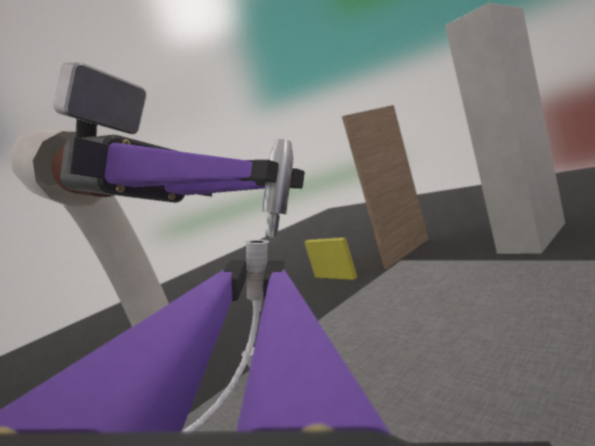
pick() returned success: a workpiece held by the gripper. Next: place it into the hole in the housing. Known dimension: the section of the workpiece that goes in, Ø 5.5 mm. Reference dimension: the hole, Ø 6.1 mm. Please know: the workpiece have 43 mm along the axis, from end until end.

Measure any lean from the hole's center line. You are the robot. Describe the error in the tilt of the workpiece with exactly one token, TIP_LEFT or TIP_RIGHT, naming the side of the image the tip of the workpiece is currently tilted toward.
TIP_LEFT
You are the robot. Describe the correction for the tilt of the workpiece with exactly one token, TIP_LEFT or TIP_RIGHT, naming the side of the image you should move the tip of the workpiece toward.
TIP_RIGHT
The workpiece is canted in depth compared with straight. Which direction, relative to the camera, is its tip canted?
Toward the camera
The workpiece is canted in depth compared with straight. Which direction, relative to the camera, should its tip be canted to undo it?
Away from the camera
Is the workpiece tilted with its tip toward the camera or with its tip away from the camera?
It's tilted 7° with its tip toward the camera.
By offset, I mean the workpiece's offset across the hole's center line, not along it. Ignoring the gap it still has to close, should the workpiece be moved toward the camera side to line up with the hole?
Yes
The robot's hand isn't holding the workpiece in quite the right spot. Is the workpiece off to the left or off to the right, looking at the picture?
It's off to the right.
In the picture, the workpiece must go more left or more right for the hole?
More left
